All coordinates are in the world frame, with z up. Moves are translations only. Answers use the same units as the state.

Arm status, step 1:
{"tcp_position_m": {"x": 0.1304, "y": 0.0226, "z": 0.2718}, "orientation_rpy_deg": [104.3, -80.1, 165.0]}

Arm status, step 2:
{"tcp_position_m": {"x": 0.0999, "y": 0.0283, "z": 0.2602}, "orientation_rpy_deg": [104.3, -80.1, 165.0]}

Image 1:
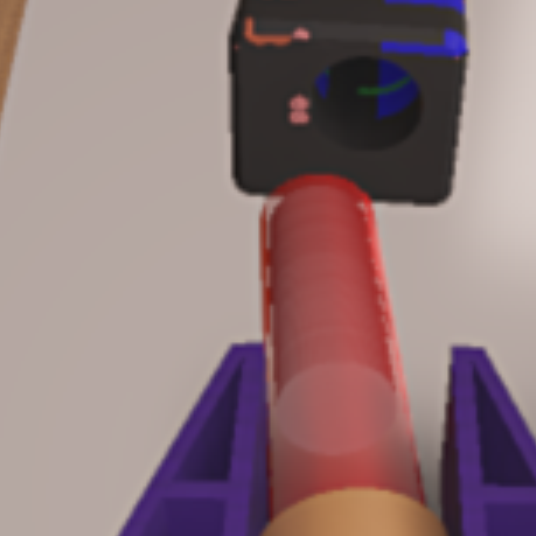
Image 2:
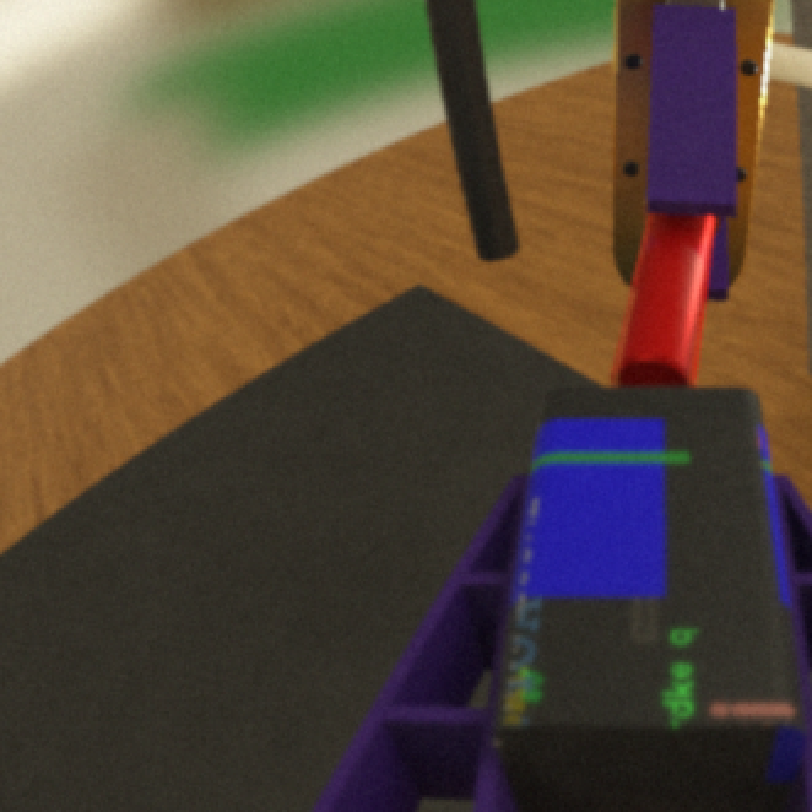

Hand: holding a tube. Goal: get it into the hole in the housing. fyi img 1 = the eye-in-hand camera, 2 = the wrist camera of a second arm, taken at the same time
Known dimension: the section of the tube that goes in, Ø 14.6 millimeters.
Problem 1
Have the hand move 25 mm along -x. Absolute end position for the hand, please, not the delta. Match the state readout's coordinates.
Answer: {"x": 0.0749, "y": 0.0283, "z": 0.2602}
